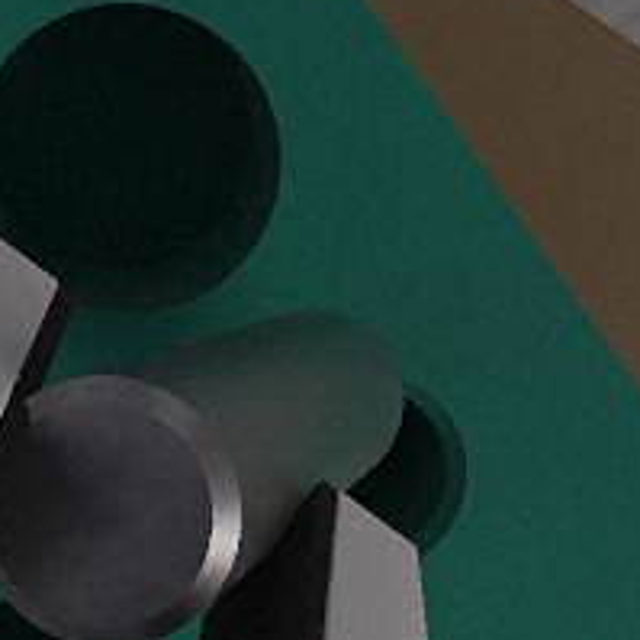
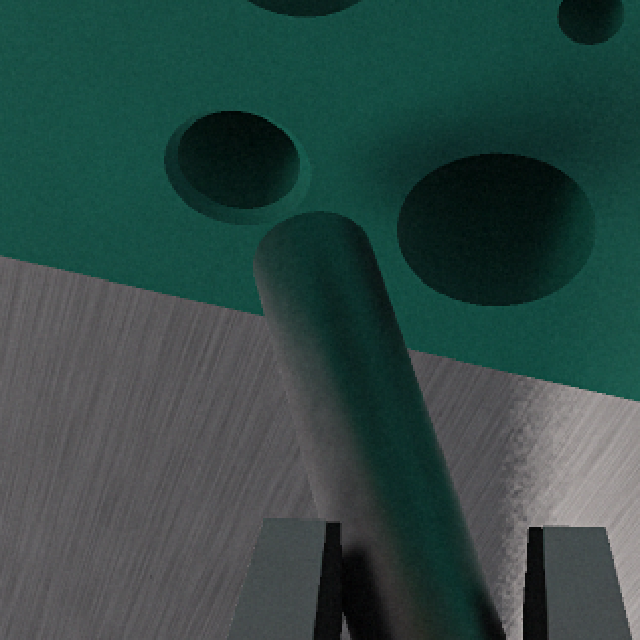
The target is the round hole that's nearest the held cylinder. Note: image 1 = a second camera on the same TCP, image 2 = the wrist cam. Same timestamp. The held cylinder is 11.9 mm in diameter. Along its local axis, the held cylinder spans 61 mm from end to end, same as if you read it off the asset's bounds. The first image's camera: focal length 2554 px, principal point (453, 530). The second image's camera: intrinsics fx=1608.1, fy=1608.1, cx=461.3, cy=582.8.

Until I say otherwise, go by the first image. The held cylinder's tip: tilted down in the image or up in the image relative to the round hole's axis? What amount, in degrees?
Down, 6°
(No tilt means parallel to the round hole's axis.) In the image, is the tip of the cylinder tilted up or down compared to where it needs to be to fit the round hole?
down
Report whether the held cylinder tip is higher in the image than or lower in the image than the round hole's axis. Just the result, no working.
Higher
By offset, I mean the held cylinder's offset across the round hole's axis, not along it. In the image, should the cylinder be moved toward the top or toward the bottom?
Bottom
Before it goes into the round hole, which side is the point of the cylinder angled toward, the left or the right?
It's angled toward the right.
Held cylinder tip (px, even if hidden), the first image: (316, 398)
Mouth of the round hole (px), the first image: (364, 475)
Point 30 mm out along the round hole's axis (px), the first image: (426, 579)
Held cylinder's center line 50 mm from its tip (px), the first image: (156, 485)
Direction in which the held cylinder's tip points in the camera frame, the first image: [0.10, -0.13, 0.99]
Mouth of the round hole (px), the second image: (237, 169)
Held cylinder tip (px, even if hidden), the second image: (311, 255)
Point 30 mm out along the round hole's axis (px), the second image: (205, 389)
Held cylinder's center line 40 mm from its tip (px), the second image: (400, 548)
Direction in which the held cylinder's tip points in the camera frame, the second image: [-0.25, -0.74, 0.63]
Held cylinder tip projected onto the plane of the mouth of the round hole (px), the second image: (317, 194)
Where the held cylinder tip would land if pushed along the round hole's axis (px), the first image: (303, 375)
